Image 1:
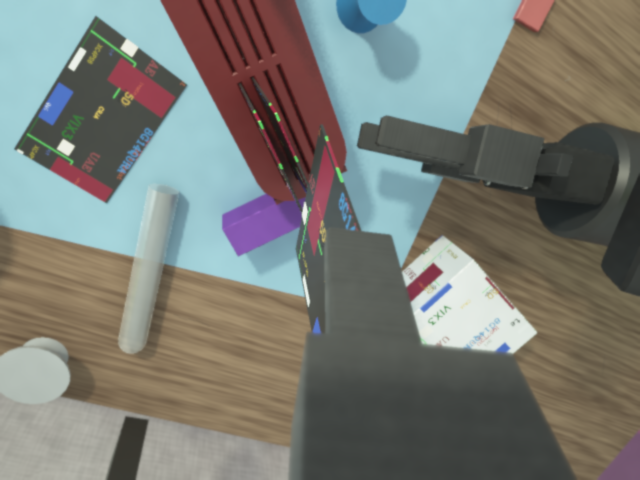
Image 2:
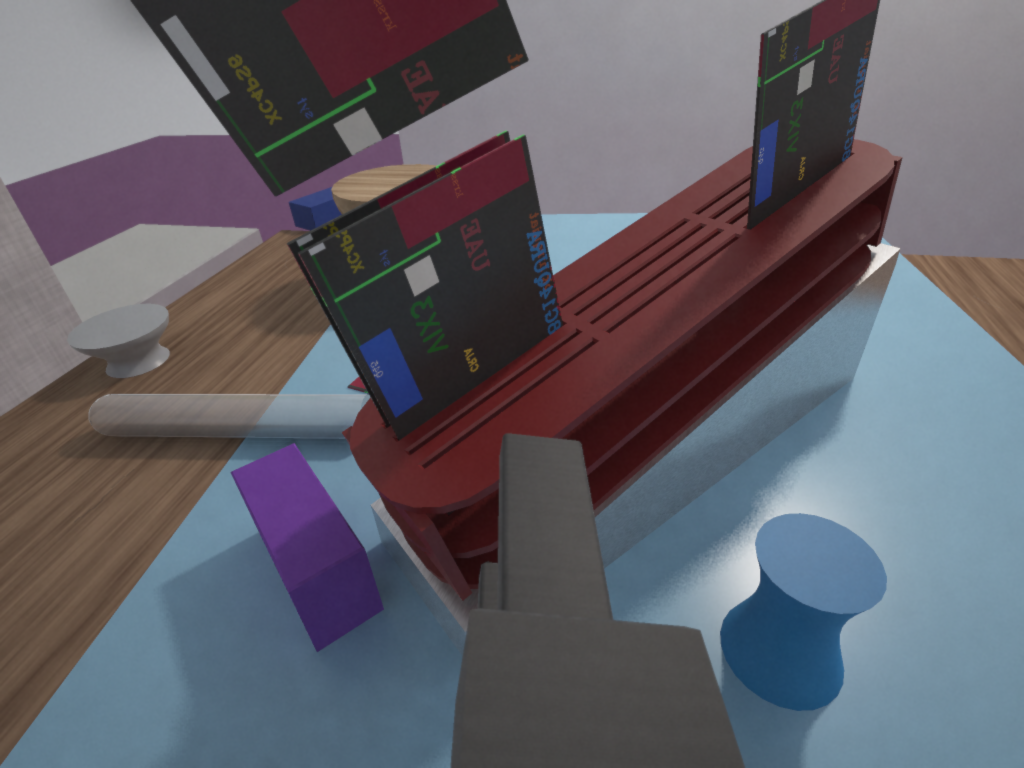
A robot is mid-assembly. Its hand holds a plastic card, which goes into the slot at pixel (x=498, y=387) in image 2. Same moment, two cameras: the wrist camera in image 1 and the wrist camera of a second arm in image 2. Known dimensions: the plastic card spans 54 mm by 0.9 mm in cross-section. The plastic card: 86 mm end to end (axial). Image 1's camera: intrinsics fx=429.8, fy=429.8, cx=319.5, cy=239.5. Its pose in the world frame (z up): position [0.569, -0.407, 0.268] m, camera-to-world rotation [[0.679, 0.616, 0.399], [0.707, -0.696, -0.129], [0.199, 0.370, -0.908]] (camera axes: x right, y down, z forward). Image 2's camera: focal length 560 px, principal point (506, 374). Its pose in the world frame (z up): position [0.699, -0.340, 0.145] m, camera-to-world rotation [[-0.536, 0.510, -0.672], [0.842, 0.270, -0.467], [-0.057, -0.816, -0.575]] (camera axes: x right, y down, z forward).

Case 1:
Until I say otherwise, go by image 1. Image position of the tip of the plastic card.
(307, 193)
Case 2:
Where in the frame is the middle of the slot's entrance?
(289, 127)
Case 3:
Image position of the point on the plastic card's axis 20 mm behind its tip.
(317, 231)
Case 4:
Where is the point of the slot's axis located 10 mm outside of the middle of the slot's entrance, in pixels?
(294, 134)
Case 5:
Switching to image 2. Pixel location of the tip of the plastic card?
(397, 131)
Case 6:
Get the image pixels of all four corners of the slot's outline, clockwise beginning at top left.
(410, 447), (573, 331), (576, 333), (413, 450)
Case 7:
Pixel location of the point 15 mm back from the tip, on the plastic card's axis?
(351, 47)
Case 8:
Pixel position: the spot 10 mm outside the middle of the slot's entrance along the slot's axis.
(489, 357)
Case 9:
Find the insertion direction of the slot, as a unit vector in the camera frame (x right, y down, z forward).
[0.22, 0.72, 0.66]
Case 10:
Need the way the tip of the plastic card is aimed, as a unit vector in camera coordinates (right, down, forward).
[0.41, 0.70, 0.59]
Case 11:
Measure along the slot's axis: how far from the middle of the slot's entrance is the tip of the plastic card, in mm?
62.6 mm
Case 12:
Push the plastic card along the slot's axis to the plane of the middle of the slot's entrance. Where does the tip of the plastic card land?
(480, 373)
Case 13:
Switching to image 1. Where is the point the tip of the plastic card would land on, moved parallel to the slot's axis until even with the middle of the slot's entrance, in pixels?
(274, 134)
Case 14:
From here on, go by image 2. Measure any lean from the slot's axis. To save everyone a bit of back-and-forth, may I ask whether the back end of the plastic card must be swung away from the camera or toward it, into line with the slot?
Toward
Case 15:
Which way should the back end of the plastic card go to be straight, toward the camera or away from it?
Toward the camera, by 5°.
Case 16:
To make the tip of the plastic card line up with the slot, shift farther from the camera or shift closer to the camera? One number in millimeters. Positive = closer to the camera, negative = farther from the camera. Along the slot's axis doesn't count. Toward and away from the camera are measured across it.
7.4
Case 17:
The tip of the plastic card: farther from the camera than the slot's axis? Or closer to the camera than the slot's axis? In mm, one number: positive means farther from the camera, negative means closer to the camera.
7.4
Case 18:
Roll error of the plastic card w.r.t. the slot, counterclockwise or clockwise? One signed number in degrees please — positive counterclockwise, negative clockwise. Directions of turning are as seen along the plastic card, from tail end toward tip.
-29
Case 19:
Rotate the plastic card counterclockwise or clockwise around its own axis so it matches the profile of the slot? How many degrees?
29° counterclockwise
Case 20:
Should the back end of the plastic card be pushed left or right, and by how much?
Right, 11°
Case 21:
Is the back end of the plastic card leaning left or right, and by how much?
Left, 11°
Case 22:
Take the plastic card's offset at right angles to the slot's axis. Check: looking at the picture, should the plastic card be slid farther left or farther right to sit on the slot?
Farther right
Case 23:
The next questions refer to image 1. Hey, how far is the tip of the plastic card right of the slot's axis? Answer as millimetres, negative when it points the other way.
-7.6
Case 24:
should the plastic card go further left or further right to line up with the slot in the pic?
further right
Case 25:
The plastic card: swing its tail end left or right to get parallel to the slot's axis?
Right
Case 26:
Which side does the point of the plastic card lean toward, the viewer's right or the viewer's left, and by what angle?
The viewer's right, 6°
